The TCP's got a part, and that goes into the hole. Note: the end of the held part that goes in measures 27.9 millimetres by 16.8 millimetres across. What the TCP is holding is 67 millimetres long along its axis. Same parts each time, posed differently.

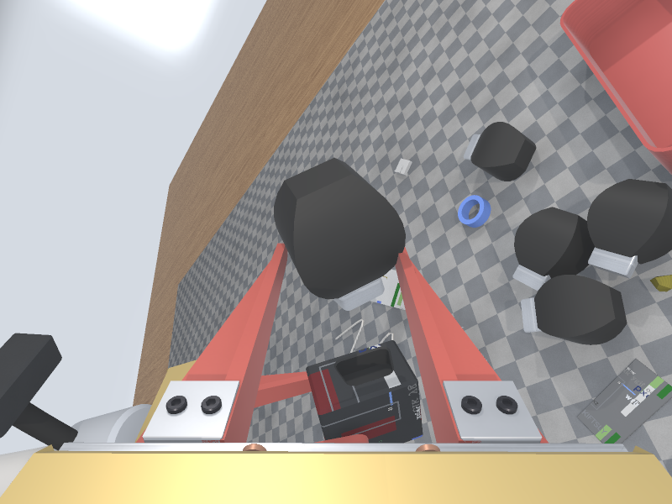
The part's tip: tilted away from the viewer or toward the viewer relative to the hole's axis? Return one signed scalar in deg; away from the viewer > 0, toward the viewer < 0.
8

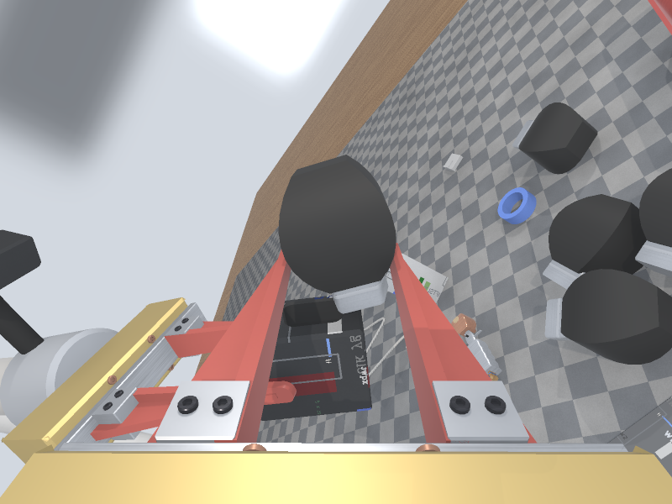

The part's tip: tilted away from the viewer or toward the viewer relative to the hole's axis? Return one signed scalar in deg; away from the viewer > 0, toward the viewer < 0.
-5

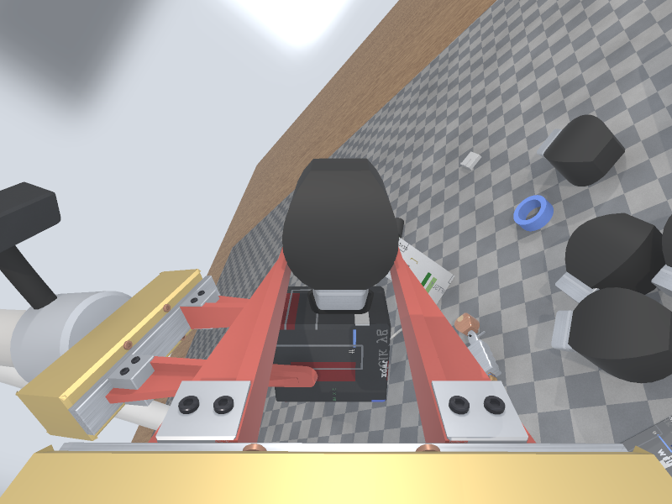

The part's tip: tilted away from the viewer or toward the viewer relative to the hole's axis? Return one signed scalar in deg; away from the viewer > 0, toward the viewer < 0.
0

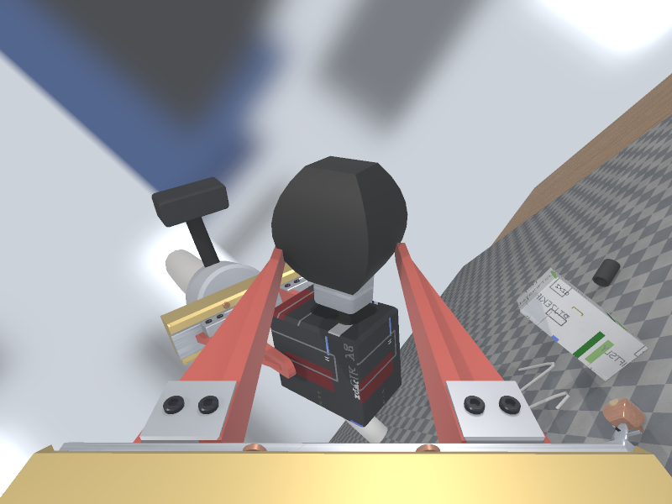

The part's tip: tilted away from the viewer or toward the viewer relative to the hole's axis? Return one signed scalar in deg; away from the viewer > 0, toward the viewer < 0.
5

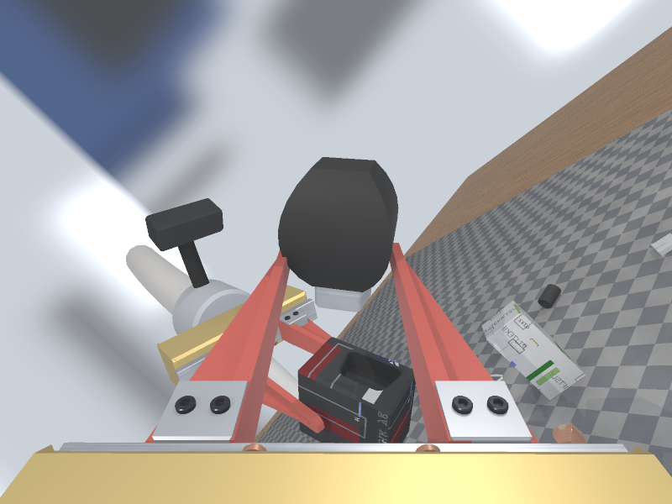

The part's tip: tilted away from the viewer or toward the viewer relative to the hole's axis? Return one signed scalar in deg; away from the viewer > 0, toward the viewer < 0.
0

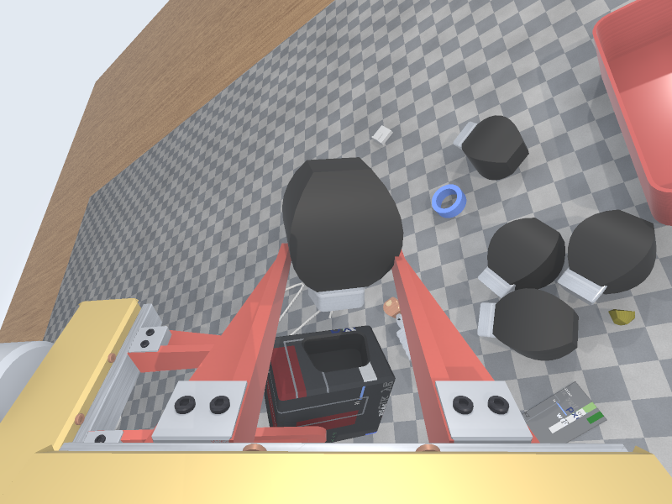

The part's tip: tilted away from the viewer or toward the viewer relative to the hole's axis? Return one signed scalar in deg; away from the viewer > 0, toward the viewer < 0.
-8
